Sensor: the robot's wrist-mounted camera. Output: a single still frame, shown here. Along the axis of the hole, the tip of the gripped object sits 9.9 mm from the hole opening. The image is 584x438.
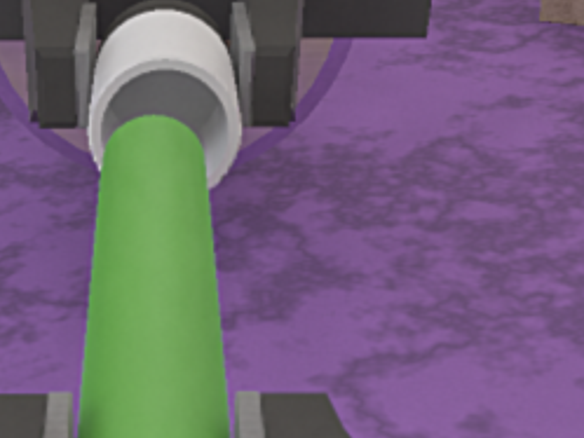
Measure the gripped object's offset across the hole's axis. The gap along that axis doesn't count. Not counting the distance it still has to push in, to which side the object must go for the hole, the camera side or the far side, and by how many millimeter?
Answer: To the camera side, 1 mm.

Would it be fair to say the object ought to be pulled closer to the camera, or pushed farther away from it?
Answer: pulled

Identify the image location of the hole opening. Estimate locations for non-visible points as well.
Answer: (164, 133)

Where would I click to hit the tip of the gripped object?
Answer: (153, 166)

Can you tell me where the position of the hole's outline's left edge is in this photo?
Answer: (100, 134)

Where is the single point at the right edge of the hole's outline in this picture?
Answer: (228, 132)

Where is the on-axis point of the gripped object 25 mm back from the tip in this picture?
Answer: (153, 247)

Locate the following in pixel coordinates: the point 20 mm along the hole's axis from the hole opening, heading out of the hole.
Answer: (165, 190)

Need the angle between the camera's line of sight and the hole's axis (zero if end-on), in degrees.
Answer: 20 degrees

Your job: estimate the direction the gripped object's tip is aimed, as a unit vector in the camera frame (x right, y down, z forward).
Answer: [0.01, -0.59, 0.80]

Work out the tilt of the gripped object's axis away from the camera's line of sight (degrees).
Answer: 21 degrees

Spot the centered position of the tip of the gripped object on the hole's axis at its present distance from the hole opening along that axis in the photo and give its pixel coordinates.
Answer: (165, 160)

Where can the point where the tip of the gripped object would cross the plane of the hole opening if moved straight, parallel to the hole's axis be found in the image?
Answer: (153, 139)

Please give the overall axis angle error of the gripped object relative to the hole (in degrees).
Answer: 0 degrees
